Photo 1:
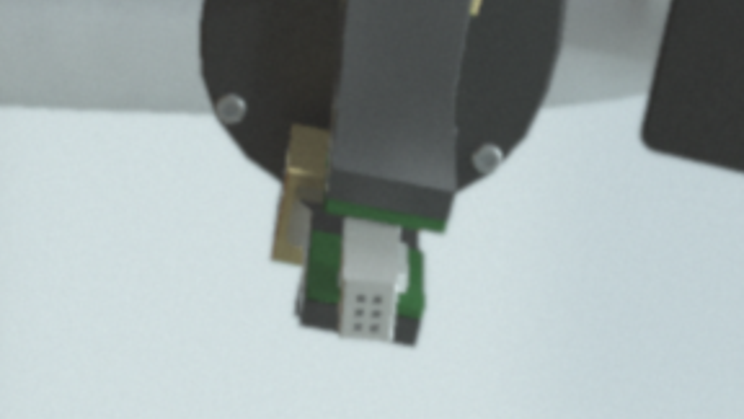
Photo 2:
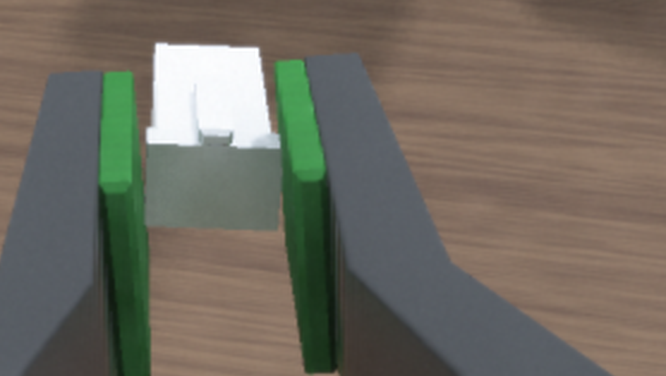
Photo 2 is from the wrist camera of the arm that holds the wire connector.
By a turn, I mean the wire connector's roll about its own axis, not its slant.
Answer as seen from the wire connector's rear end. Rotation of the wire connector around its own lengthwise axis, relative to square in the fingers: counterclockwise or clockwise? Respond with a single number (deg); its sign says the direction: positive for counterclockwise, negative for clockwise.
-7
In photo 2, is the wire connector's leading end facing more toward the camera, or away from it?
Away
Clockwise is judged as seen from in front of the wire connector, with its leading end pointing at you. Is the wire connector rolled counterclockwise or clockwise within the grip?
Counterclockwise
